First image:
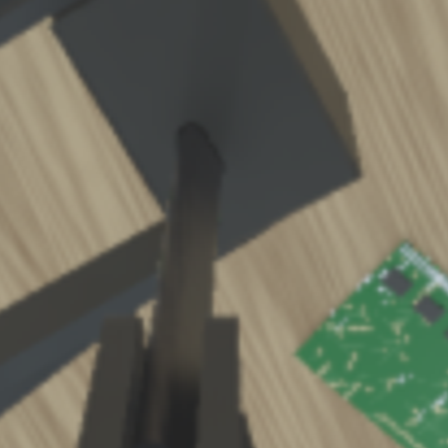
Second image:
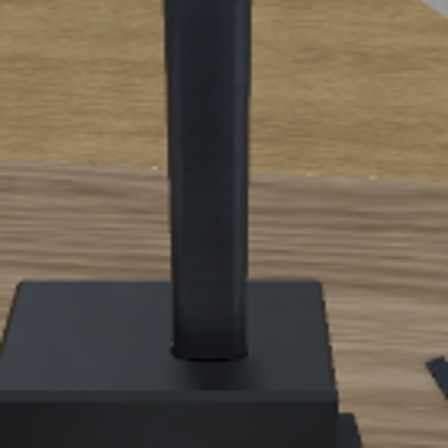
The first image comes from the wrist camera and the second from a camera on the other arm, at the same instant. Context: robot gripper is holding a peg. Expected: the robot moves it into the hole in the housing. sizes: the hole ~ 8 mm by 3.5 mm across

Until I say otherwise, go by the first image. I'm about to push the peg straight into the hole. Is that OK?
Yes. It's lined up and straight, so guide it straight in.
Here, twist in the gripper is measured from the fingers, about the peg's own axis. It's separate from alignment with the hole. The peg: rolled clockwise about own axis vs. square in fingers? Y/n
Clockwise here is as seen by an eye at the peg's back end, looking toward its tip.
No
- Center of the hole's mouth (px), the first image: (200, 153)
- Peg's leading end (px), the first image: (200, 153)
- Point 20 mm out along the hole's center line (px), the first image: (195, 206)
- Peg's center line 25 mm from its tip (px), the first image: (192, 222)
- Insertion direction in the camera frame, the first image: [0.04, -0.46, 0.89]
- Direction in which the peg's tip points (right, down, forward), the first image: [0.04, -0.47, 0.88]
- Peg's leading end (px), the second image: (209, 349)
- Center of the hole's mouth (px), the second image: (209, 350)
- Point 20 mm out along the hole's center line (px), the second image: (208, 173)
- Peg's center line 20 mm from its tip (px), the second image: (208, 172)
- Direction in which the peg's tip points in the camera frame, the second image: [0.00, 0.77, 0.64]
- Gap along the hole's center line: 0 mm
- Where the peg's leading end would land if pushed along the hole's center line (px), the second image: (209, 350)
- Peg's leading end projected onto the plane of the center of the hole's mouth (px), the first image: (200, 153)
